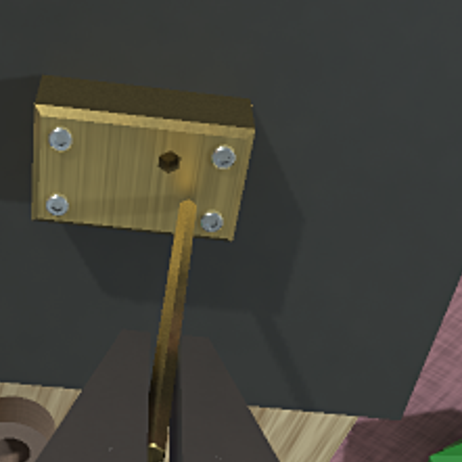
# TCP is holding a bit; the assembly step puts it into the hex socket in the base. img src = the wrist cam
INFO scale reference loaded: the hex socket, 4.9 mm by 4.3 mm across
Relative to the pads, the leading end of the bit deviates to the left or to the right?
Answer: Right
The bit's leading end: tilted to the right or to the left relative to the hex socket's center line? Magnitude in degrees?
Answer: 4° right
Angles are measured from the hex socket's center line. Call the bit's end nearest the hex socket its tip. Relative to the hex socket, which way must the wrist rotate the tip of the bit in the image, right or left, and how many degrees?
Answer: Left, 4 degrees
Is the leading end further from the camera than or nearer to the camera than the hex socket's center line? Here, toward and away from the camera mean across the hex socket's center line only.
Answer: Further
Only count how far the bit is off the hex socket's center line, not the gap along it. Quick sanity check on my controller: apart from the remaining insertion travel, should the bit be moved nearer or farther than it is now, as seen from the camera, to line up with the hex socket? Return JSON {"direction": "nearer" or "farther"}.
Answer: {"direction": "nearer"}
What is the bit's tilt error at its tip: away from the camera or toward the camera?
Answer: The tip is off by 5° away from the camera.
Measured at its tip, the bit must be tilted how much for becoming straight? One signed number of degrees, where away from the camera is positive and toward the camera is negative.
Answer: -5°
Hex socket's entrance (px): [169, 162]
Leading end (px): [187, 208]
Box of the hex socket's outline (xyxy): [158, 151, 180, 172]
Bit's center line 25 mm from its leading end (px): [179, 265]
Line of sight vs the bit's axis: 24°
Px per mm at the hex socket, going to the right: 5.0
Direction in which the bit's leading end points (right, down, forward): [0.10, -0.61, 0.78]
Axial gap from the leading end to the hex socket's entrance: 2.7 mm
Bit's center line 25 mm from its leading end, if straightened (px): [190, 275]
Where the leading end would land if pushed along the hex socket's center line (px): [187, 201]
